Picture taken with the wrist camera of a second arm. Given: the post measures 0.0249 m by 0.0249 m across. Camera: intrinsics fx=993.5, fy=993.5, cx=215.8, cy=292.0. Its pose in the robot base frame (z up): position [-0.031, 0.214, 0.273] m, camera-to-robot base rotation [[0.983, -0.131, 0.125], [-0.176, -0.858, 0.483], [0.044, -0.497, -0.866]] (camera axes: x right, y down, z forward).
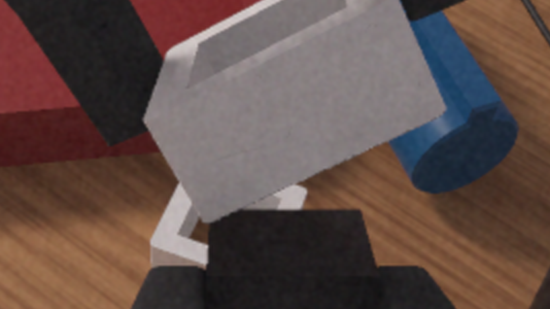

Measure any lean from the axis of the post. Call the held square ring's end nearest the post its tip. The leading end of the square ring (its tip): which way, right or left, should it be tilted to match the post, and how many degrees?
Left, 27.4°
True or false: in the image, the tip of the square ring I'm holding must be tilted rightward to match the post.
False
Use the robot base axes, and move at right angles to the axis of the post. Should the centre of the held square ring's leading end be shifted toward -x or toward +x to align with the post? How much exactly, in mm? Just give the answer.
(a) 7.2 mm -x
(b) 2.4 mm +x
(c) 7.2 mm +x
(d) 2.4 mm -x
a
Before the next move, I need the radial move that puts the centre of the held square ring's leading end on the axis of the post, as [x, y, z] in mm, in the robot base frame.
[-7.2, -10.4, 7.1]
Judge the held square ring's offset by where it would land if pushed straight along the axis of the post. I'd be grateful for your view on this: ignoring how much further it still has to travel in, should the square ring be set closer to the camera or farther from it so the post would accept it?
closer
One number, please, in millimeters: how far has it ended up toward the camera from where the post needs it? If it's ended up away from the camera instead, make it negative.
-14.1 mm
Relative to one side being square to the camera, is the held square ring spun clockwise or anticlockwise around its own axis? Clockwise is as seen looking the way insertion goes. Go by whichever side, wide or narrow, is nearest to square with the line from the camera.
clockwise
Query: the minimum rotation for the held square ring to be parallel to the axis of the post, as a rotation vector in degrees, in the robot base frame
[5, 23, -15]
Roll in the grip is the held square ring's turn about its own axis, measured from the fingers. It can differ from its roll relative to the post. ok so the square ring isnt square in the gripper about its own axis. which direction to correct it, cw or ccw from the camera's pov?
cw
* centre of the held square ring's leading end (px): (316, 127)
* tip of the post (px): (288, 240)
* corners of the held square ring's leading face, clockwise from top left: (216, 137), (414, 40), (448, 113), (202, 227)
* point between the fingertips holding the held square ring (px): (283, 59)
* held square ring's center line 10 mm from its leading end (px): (288, 72)
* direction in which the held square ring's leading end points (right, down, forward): [0.47, 0.78, 0.40]
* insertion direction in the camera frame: [0.01, 0.89, 0.46]
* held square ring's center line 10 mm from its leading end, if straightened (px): (318, 65)
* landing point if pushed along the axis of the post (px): (313, 205)
